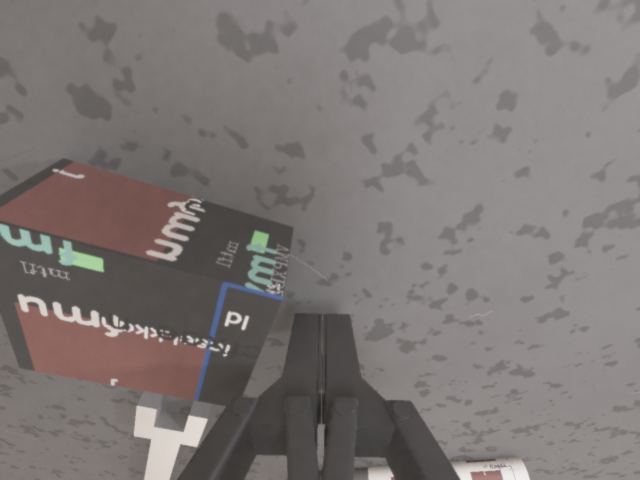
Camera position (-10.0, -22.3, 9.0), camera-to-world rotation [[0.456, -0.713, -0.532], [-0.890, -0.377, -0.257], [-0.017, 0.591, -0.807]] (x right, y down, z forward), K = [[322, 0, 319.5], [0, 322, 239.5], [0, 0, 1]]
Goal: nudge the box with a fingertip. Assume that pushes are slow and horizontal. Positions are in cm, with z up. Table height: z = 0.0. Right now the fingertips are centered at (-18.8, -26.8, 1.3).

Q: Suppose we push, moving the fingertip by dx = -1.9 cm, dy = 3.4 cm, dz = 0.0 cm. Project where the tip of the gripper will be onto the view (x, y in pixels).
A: (219, 332)

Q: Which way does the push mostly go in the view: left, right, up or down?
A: left

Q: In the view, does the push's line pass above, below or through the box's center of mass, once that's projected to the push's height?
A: Below it

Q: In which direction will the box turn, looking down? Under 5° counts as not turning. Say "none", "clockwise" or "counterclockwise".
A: clockwise

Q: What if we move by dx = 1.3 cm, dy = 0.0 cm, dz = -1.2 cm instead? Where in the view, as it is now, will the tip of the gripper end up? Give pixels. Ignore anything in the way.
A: (338, 286)

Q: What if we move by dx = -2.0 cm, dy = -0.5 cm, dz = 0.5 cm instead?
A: (310, 372)

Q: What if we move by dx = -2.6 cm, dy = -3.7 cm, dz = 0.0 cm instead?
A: (368, 389)

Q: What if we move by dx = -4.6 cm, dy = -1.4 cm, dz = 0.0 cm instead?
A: (303, 396)
